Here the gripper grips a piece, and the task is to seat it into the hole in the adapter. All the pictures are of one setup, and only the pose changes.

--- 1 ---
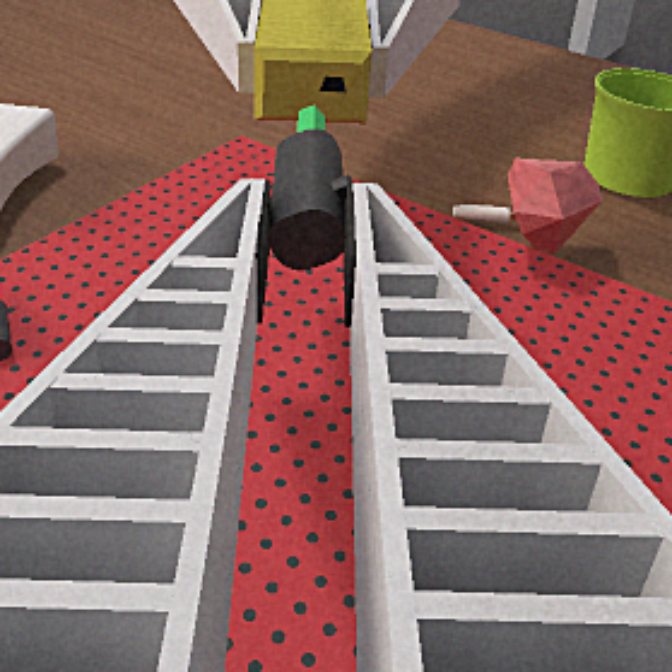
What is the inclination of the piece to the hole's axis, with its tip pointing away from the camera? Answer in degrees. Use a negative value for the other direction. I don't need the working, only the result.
+1.5
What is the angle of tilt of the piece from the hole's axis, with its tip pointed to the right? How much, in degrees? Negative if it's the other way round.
-0.6
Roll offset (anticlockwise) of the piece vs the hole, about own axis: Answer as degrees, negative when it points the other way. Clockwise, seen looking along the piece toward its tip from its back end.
+26.1
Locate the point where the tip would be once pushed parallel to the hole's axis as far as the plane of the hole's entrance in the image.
[310, 84]
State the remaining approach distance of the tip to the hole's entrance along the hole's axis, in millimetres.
11.3 mm

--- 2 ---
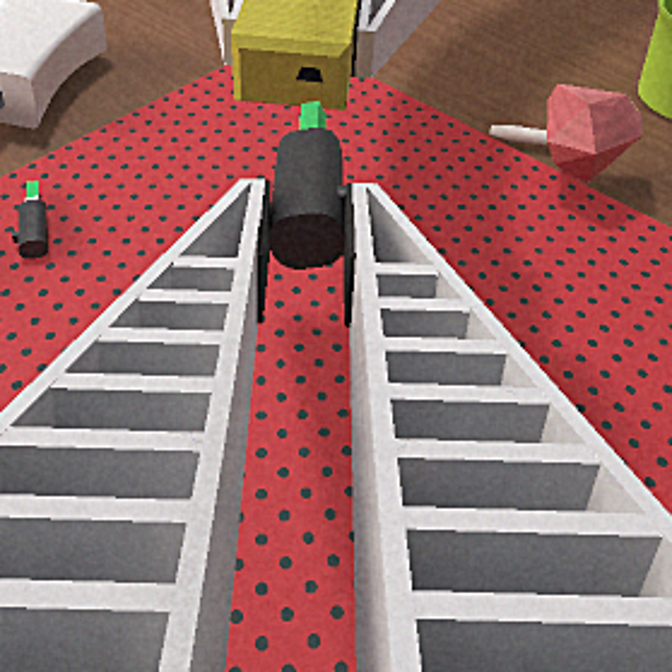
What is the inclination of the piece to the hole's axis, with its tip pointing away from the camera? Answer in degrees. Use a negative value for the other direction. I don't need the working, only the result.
+11.0
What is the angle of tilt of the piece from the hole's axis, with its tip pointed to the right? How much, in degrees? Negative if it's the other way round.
-4.4
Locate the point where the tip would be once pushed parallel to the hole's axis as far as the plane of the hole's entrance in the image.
[319, 73]
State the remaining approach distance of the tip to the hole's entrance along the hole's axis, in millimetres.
10.2 mm
